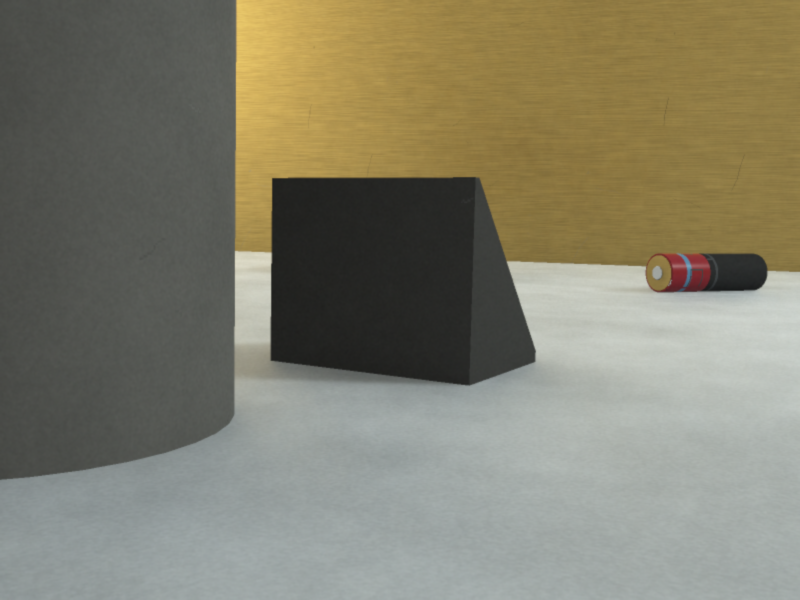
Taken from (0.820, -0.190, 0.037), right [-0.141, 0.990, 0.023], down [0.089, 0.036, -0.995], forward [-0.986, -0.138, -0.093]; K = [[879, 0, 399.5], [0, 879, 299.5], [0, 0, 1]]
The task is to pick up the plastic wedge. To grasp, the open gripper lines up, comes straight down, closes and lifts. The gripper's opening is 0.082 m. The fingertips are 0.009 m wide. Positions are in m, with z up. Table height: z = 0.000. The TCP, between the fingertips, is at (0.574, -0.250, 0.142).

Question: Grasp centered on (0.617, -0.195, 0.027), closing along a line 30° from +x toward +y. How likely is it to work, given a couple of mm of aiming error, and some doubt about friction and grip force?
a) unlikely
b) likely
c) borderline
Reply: a
